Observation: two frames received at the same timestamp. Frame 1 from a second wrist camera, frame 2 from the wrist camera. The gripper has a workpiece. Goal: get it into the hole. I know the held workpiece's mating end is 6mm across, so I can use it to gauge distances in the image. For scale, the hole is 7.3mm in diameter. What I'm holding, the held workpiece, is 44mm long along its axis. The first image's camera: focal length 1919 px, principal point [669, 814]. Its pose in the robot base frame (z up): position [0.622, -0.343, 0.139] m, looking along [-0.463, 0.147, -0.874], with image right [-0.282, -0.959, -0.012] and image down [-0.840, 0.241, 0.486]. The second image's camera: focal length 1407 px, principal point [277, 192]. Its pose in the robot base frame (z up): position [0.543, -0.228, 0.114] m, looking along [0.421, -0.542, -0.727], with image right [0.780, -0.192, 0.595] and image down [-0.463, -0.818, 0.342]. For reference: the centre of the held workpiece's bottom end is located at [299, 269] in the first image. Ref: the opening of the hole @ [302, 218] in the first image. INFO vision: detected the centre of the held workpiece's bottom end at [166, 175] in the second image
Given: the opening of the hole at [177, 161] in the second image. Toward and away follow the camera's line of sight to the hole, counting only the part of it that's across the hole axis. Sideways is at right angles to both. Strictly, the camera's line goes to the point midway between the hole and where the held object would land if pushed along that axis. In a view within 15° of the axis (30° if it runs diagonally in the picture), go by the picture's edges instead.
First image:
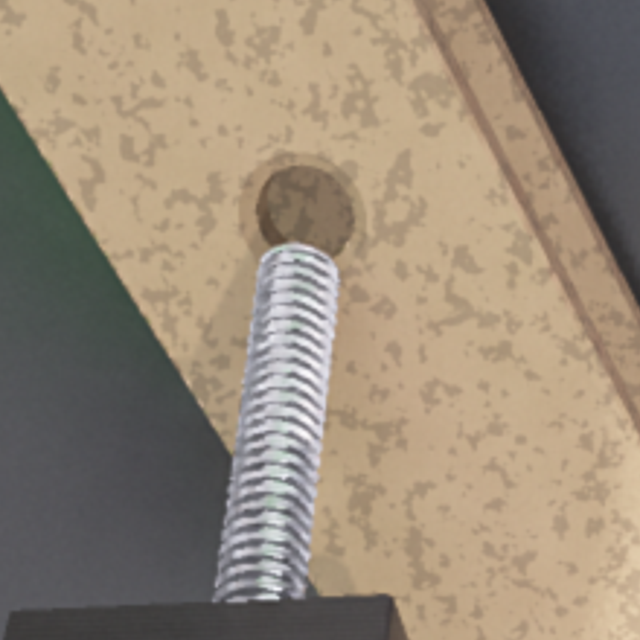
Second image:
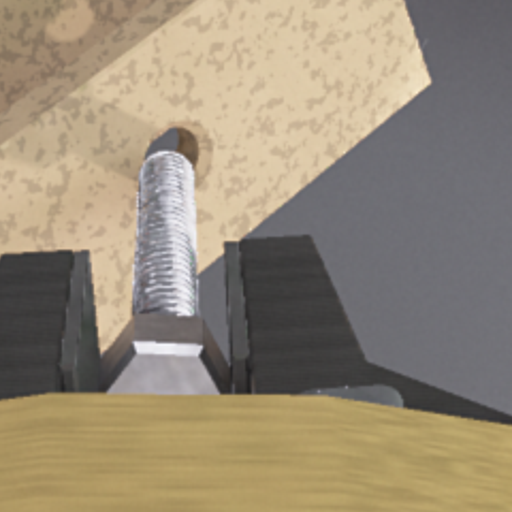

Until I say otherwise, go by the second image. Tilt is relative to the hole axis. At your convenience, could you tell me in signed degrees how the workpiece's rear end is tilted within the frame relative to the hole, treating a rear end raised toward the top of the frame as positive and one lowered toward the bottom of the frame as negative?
-20°

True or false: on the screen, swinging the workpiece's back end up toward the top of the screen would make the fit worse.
False

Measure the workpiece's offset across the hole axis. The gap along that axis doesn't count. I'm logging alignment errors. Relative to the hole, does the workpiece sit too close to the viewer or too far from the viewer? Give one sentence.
It sits too close to the viewer.

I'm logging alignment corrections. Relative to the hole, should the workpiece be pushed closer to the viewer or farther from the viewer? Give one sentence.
It should be pushed farther from the viewer.

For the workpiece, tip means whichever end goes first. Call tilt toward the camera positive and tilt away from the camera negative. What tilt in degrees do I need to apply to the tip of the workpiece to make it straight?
+26°
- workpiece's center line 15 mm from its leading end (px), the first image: [280, 431]
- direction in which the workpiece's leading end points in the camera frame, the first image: [0.00, -0.88, 0.47]
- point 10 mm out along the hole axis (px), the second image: [229, 192]
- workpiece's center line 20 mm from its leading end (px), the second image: [165, 260]
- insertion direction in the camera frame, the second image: [-0.60, -0.34, 0.73]
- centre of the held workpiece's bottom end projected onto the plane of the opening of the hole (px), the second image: [153, 166]
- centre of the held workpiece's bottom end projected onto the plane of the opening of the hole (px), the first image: [306, 261]
